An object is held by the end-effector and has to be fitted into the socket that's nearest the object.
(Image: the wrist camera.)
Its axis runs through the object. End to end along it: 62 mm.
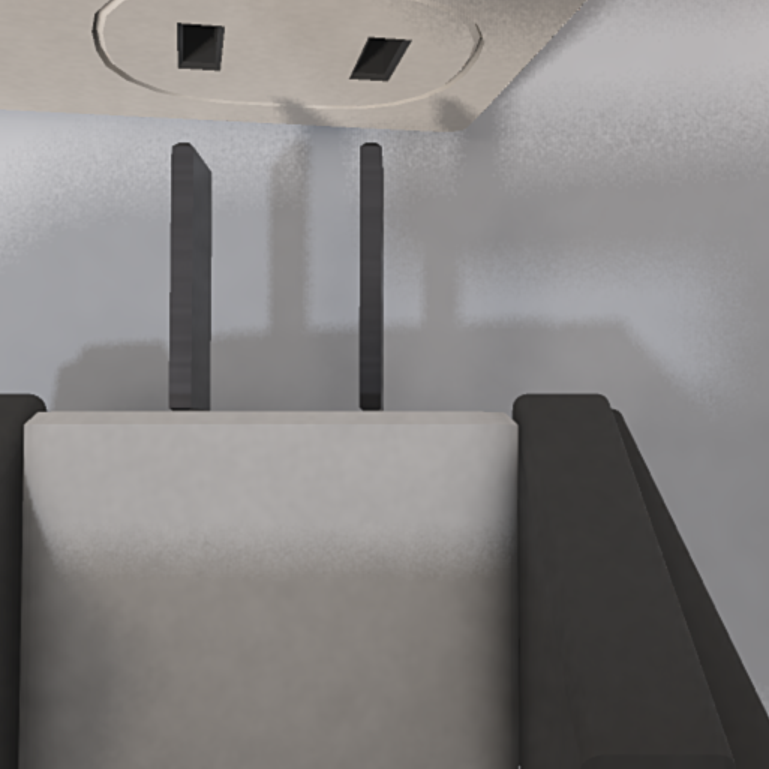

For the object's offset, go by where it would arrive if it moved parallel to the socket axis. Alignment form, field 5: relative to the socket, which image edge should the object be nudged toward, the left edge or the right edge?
Right edge
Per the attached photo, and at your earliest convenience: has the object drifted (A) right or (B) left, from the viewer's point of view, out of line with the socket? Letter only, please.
B
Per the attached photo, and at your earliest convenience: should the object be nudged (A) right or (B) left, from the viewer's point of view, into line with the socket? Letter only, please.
A
